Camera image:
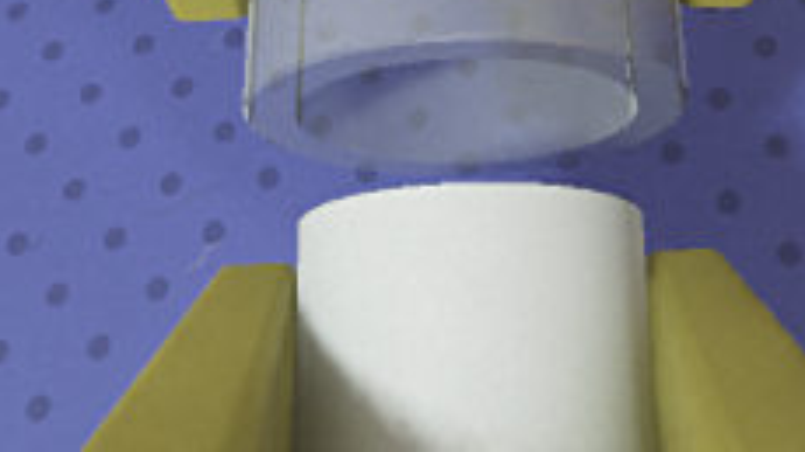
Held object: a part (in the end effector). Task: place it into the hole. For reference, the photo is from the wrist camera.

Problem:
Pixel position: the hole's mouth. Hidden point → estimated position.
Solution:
(466, 115)
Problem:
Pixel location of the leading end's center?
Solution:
(471, 223)
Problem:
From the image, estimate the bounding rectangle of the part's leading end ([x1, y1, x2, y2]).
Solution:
[299, 183, 641, 256]
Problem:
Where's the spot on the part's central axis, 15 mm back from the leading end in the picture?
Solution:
(474, 427)
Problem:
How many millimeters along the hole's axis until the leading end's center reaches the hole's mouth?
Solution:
8.9 mm
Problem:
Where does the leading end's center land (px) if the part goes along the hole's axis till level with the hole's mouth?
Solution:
(469, 114)
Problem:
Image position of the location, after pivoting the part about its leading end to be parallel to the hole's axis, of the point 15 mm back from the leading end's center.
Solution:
(475, 426)
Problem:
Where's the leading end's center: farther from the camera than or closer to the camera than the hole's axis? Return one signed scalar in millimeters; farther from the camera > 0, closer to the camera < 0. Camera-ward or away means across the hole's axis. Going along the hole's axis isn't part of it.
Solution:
-0.1
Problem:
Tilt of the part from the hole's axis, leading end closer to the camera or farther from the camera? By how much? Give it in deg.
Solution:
closer, 2°
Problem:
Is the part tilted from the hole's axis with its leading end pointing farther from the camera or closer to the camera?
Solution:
closer
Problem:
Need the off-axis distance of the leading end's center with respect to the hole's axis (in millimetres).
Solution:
0.2 mm
